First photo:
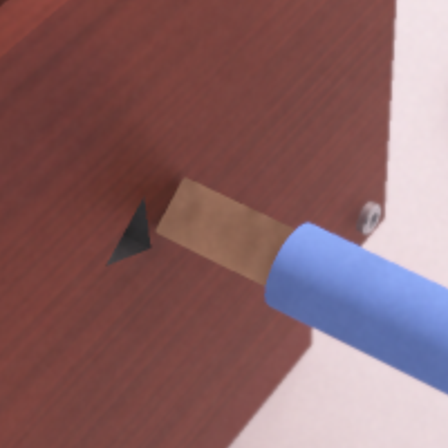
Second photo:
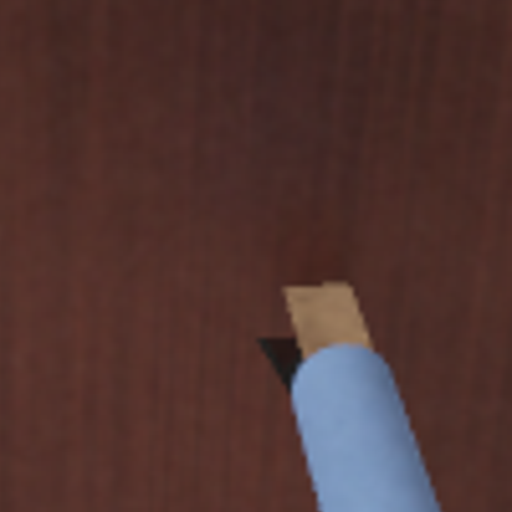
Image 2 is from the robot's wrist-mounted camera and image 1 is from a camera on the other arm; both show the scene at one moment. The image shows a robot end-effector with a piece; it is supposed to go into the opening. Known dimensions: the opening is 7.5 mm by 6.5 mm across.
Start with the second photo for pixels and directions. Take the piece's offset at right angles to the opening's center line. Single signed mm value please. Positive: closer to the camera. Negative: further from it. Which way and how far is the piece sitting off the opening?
5.5

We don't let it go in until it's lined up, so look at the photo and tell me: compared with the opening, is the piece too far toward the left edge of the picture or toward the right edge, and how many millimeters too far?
Toward the right edge, 3.2 mm

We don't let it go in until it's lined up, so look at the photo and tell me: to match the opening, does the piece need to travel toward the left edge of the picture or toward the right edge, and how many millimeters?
Toward the left edge, 3.2 mm

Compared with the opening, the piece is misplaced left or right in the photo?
Right
